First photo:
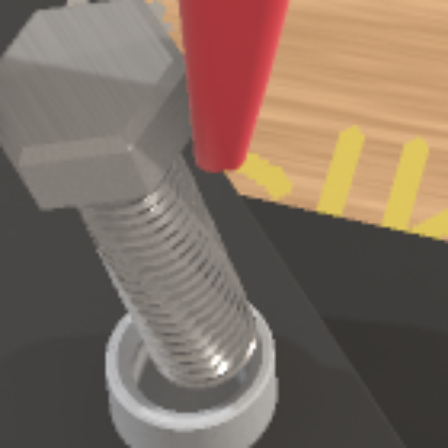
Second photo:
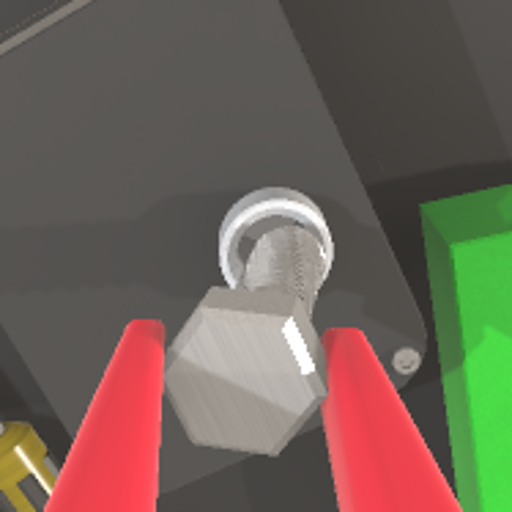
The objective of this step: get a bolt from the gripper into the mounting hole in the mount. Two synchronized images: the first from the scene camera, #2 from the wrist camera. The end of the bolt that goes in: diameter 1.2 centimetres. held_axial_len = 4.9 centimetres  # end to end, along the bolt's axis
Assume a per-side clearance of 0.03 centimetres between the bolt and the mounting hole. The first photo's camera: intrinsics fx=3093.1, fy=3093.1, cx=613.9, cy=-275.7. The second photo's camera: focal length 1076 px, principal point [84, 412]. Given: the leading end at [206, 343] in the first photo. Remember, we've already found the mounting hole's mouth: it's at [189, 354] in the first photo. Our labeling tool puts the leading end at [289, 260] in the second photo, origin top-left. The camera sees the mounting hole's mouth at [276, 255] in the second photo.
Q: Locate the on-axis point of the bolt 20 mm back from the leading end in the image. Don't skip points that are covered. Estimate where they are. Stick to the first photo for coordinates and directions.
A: [157, 240]

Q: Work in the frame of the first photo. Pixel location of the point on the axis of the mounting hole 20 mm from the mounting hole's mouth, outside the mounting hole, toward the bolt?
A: [180, 247]

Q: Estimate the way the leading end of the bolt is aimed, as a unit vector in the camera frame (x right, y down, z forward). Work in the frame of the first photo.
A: [0.16, 0.68, 0.72]

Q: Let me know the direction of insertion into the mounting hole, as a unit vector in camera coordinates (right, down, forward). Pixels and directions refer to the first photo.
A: [-0.05, 0.70, 0.71]

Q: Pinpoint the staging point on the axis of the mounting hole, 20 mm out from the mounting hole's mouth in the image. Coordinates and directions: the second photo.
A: [285, 297]

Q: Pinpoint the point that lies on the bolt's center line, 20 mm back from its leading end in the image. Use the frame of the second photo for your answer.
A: [271, 303]

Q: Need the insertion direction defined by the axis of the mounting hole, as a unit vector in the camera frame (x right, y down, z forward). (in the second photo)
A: [0.09, -0.44, 0.89]

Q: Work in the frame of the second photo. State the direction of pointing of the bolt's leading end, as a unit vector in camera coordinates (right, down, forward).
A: [0.29, -0.43, 0.85]

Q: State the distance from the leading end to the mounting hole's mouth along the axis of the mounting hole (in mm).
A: 2.2 mm

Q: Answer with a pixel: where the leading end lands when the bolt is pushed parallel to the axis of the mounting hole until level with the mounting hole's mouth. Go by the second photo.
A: [287, 256]

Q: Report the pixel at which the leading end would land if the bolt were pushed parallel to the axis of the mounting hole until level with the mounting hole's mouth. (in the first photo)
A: [207, 354]

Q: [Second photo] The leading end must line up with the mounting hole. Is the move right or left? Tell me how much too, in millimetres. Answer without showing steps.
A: Left, 1.8 mm

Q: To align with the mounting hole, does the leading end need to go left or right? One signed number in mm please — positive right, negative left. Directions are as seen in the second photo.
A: -1.8

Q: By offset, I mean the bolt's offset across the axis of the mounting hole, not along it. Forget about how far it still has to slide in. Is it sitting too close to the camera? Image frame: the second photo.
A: No

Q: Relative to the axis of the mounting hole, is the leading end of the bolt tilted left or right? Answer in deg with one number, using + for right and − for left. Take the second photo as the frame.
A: 11

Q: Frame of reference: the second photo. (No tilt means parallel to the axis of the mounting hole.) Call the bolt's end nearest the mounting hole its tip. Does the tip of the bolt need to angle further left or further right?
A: Further left
